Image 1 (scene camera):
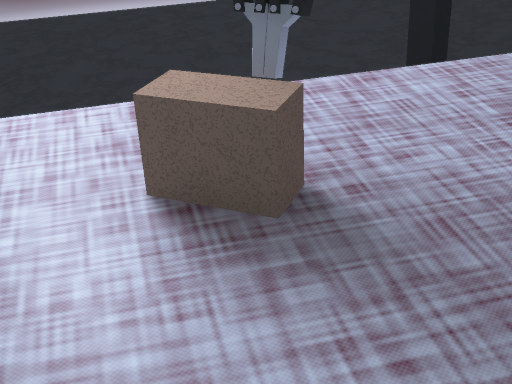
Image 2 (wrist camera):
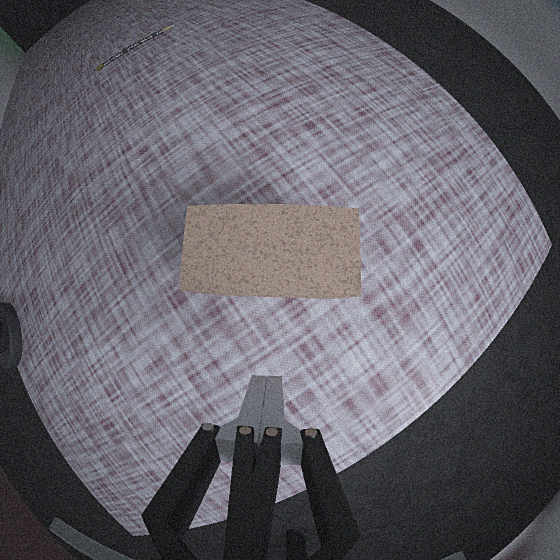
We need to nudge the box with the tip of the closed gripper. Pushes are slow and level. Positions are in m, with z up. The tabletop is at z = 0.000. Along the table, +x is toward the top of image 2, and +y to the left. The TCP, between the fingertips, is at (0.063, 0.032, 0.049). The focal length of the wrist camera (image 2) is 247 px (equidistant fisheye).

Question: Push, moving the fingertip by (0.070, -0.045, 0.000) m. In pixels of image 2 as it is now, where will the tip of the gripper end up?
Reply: (348, 260)

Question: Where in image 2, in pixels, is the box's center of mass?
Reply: (273, 259)

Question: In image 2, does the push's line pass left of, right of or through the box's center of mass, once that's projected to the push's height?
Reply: Right of it

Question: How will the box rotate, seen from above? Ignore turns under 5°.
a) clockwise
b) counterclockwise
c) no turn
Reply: b

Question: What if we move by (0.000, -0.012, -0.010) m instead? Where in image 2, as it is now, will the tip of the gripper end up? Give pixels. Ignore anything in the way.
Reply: (288, 381)

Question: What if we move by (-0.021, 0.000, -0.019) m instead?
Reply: (269, 407)
